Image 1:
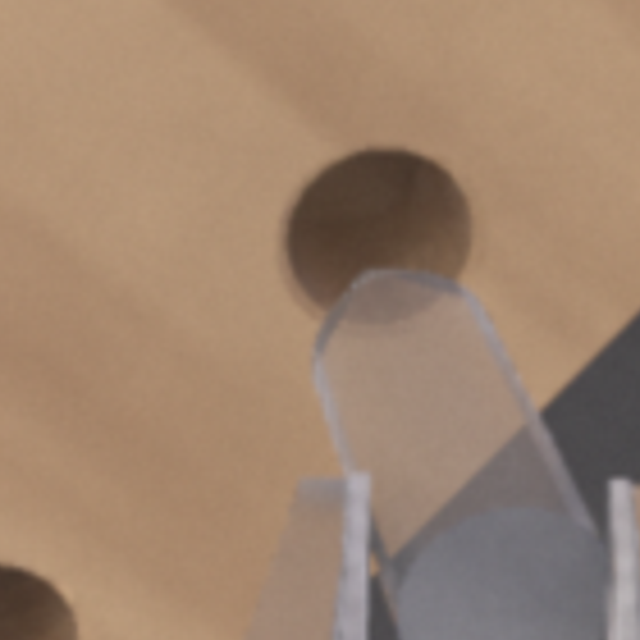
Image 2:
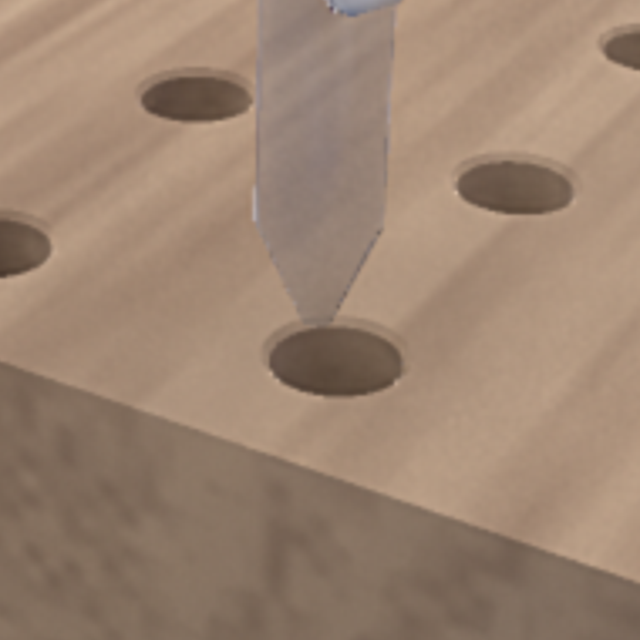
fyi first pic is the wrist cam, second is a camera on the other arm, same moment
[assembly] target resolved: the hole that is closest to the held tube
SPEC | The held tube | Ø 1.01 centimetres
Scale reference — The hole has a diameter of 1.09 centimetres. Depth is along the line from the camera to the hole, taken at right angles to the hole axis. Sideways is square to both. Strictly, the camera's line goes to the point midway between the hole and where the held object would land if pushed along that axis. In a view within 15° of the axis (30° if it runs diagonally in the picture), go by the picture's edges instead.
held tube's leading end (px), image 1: (376, 289)
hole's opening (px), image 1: (382, 242)
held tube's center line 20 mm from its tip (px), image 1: (443, 451)
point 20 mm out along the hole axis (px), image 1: (449, 395)
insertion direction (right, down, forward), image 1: [-0.18, -0.49, 0.85]
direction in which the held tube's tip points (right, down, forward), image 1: [-0.18, -0.49, 0.85]
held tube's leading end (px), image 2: (316, 319)
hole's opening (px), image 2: (336, 355)
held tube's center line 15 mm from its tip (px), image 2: (321, 152)
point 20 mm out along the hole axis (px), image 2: (345, 133)
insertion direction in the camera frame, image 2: [-0.02, 0.81, 0.58]
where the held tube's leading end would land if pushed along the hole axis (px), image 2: (315, 351)
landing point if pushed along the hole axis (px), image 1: (367, 267)
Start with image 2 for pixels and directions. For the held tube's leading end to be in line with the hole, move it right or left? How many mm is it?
2 mm right
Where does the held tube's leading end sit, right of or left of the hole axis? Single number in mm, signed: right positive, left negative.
-2
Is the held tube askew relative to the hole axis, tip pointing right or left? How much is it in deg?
0°
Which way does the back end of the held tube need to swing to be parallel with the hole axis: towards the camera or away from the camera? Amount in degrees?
0°
